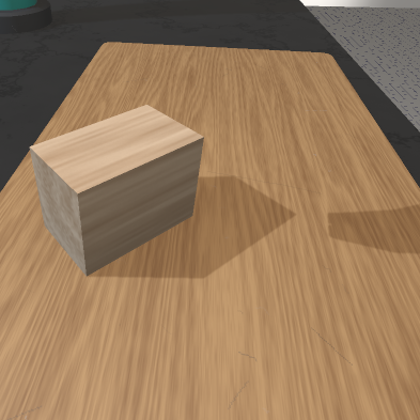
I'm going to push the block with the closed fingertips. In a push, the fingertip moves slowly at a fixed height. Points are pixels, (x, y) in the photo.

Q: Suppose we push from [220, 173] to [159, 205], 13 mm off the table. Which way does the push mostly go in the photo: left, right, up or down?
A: left

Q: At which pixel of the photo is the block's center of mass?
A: [118, 184]

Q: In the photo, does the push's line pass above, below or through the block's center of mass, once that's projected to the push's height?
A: Below it

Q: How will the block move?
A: It slides, and turns clockwise by about 25° (seen from above).
